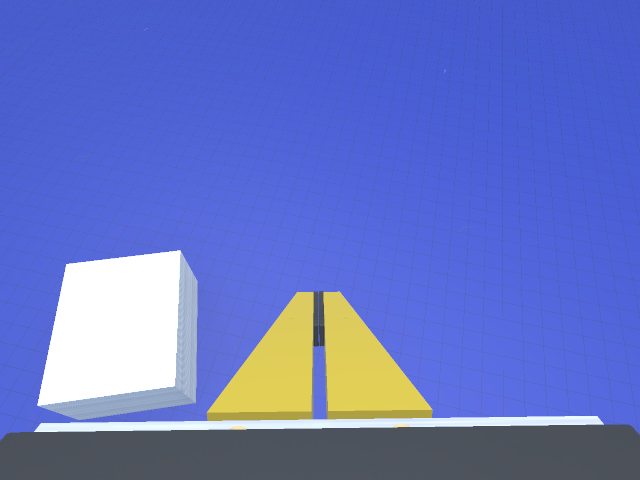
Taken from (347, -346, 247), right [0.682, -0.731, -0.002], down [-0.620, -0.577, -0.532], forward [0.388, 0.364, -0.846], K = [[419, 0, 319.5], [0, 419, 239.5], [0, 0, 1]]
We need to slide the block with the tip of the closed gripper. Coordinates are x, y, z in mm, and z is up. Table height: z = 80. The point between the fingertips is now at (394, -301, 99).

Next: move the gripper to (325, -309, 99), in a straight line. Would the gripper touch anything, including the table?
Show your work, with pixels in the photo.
Path of the gripper's tip: (318, 300) to (187, 466)
Height above the table: 19 mm to 19 mm
Nothing is in the way.
Answer: No
